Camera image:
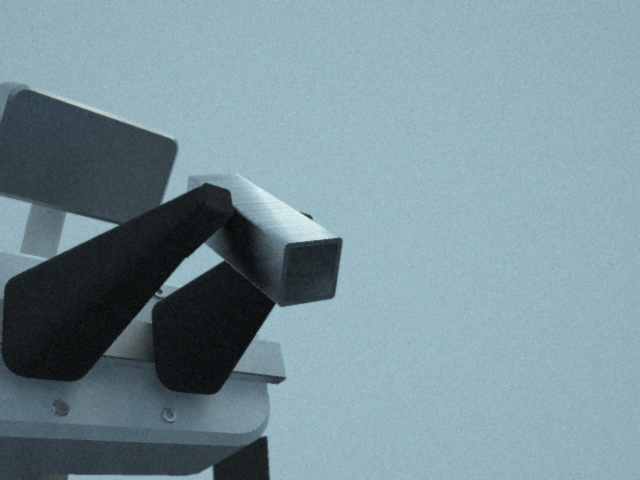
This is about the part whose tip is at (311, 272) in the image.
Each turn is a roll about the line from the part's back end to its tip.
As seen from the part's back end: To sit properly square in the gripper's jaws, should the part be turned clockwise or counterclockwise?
Counterclockwise

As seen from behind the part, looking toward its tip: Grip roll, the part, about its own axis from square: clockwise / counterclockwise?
Clockwise
